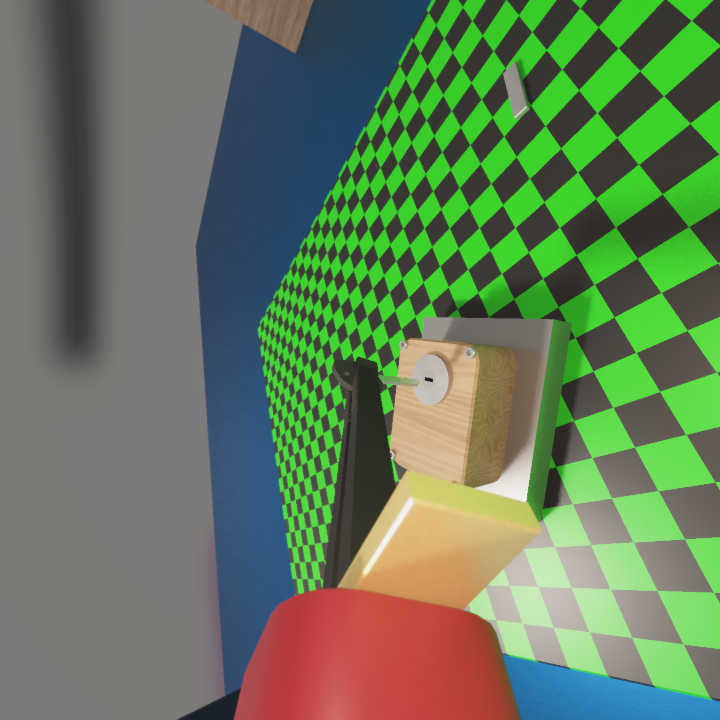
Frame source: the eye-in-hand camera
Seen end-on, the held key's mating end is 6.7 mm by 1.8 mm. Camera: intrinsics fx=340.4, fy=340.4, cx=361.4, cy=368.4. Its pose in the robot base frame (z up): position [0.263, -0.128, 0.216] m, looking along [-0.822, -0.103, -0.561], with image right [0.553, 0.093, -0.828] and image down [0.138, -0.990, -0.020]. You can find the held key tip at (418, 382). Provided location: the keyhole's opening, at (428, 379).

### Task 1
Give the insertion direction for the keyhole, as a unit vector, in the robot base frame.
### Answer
[0.00, 0.00, -1.00]
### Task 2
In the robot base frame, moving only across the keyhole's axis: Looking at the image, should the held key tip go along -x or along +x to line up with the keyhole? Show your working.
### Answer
Move toward the bottom of the picture ≈ -1.7 mm, along [0.17, -0.99, 0.00]
Move to the far side ≈ 6.7 mm, along [-0.99, -0.17, 0.00]
x: -1.7 × 0.17 + 6.7 × -0.99 = -6.9 mm
Answer: -x
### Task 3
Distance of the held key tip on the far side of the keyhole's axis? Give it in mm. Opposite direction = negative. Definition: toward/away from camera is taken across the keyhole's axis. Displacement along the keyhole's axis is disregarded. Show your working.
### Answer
Tip at (418, 382), keyhole at (428, 379)
Gap along the axis ≈ 15.1 mm
Pushed straight in, it lands at (436, 382)
Its miss has a component of 8.0 px to the near side
Scale that way ≈ 1.18 px/mm
Offset = 8.0 / 1.18 = 6.8 mm
Answer: -6.8
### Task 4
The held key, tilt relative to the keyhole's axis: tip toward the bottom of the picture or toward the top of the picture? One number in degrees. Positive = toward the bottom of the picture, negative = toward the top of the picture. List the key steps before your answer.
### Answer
Tip at (418, 382)
50 mm back along its center line: (346, 375)
If it were straight, that would be at (345, 382)
The difference has a component of 7.2 px toward the top of the picture
At about 1.99 px/mm, that's 7.2 / 1.99 = 3.6 mm
Its back end leans asin(3.6 / 50) = 4° that way, so its tip points toward the bottom of the picture
Answer: 4
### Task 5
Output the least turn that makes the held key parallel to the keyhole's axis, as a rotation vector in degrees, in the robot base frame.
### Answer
[4, 0, 0]
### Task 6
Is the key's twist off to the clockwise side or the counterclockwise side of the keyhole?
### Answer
clockwise
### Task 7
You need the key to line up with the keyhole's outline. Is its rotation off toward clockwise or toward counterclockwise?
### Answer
It's off toward clockwise.
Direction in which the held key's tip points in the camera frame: [0.82, 0.09, 0.56]
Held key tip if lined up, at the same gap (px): (410, 379)
